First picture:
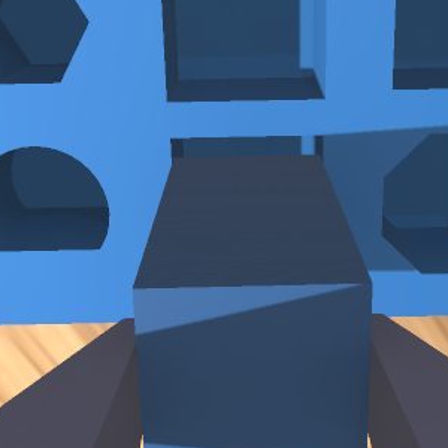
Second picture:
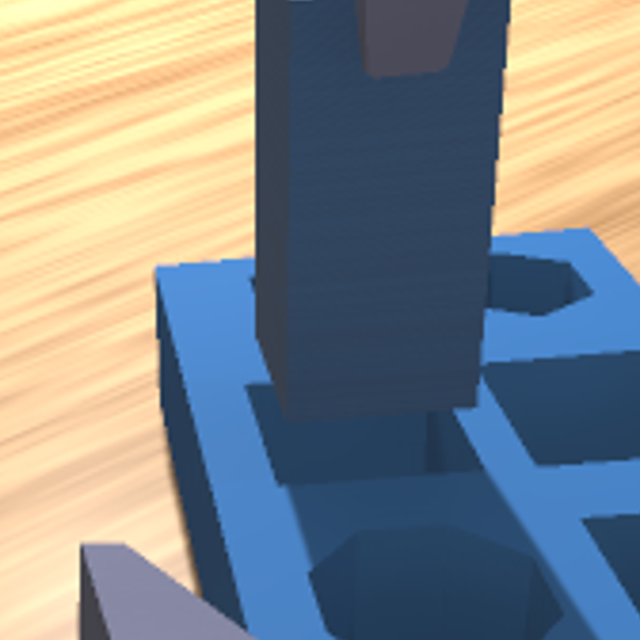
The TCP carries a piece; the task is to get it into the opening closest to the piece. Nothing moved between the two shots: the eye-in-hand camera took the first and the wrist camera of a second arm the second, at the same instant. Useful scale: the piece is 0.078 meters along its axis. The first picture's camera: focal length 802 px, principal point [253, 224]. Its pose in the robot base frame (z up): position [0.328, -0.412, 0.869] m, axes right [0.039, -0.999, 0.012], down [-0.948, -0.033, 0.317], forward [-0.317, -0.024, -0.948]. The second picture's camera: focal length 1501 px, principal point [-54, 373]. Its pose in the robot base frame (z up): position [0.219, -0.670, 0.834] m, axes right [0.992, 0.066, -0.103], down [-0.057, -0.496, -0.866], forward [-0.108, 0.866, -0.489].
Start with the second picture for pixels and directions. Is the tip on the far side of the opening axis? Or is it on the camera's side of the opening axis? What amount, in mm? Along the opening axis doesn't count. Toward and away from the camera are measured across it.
far side, 0.1 mm

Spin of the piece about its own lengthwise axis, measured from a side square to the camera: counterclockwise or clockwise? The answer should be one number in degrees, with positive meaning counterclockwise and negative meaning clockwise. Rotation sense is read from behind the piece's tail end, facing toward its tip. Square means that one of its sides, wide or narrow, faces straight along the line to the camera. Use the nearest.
+14

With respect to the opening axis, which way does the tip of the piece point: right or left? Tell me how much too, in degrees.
0°
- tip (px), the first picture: [248, 225]
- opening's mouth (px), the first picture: [248, 209]
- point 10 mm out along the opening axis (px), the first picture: [248, 221]
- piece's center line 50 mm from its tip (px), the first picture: [251, 312]
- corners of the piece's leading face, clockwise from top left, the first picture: [173, 157], [319, 154], [318, 288], [180, 291]
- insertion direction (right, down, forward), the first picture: [-0.01, -0.32, 0.95]
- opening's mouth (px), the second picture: [357, 424]
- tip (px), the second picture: [359, 369]
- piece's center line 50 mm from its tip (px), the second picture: [369, 122]
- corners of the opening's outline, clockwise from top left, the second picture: [244, 384], [430, 368], [486, 470], [277, 486]
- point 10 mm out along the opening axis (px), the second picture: [359, 380]
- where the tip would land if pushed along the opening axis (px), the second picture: [357, 424]
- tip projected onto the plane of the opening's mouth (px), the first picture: [247, 209]
